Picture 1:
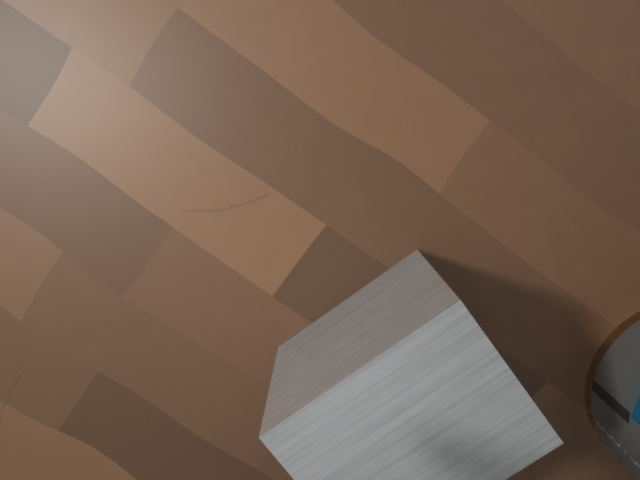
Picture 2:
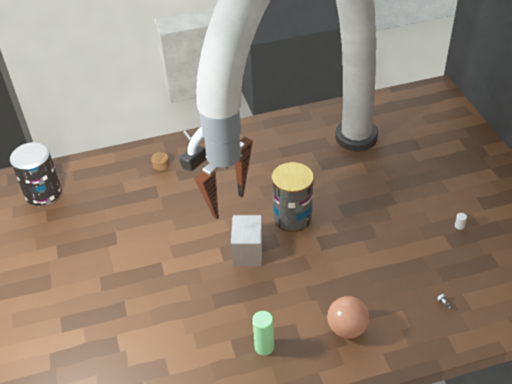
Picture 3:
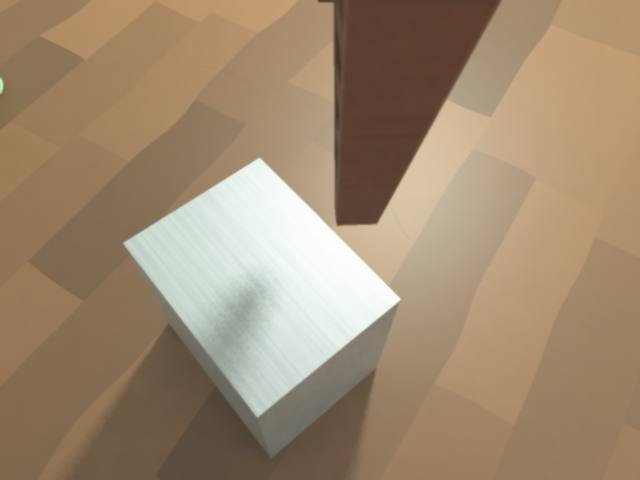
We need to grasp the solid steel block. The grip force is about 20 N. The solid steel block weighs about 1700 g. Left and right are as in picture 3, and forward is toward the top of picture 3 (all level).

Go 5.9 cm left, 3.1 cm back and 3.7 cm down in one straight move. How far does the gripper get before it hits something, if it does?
All the way
